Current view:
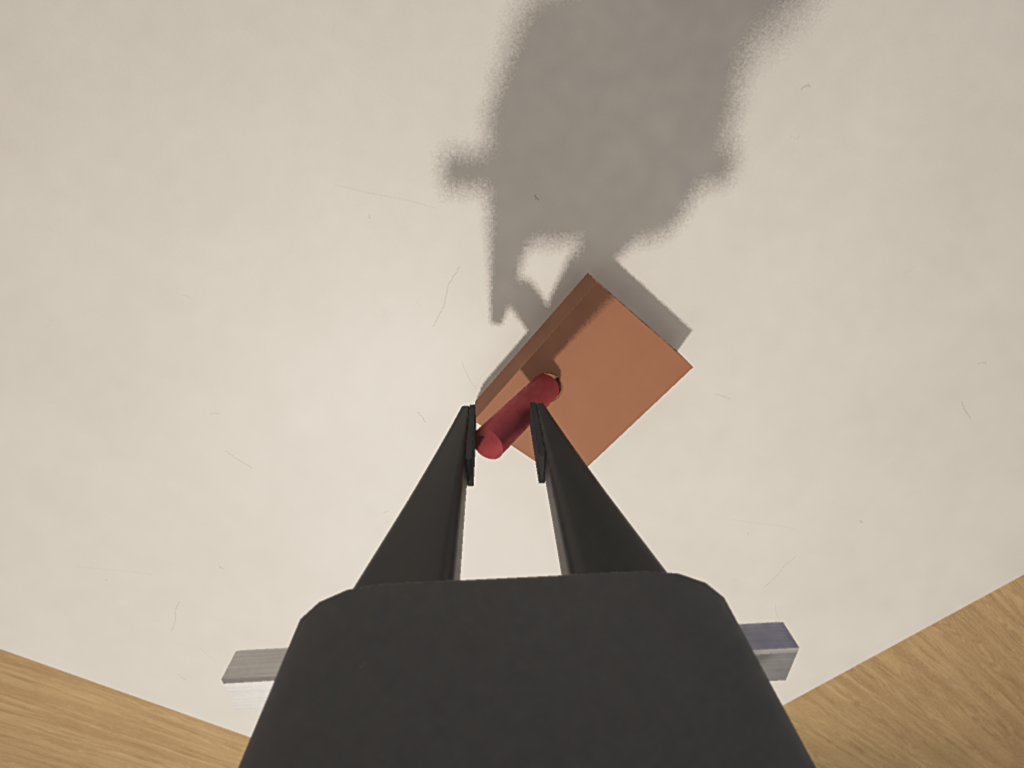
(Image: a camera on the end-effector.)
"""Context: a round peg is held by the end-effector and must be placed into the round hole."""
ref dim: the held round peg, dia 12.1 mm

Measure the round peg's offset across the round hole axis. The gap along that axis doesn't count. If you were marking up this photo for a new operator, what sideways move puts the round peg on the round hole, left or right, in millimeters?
Left, 0.8 mm
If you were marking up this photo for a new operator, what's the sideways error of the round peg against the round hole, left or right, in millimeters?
Right, 0.8 mm
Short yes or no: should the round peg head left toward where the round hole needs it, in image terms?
Yes
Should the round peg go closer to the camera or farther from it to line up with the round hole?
Farther
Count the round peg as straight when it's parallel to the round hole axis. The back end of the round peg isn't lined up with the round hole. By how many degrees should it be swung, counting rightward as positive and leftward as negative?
+30.9°
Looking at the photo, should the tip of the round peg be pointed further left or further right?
It should be pointed further left.
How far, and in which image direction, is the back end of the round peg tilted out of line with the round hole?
30.9° to the left
